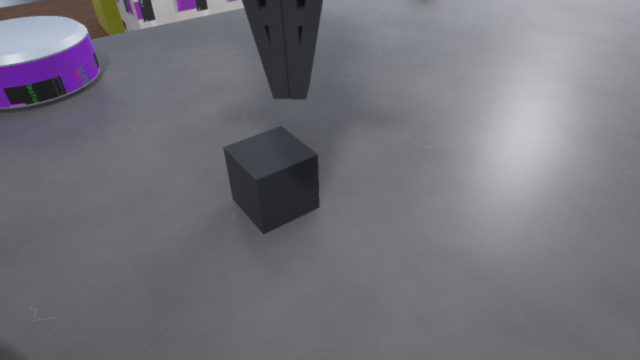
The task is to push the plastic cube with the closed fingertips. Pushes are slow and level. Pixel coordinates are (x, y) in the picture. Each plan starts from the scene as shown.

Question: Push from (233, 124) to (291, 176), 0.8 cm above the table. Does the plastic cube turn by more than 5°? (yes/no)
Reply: yes

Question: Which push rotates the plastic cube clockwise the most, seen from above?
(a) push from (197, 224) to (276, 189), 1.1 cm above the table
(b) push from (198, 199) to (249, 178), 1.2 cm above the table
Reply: (b)

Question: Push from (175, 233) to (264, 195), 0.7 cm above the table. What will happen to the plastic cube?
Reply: It slides along with almost no turn.

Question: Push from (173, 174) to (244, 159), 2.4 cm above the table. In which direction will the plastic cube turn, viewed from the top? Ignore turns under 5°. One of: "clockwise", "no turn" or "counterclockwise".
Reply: clockwise

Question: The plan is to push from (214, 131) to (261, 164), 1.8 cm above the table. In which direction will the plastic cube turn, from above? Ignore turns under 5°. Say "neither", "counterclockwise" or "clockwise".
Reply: neither

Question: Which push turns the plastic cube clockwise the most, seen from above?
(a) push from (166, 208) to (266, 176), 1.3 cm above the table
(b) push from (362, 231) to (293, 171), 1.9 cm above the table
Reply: (a)

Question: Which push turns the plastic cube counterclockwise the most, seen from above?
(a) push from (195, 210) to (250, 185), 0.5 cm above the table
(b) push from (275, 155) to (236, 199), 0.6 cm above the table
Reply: (b)
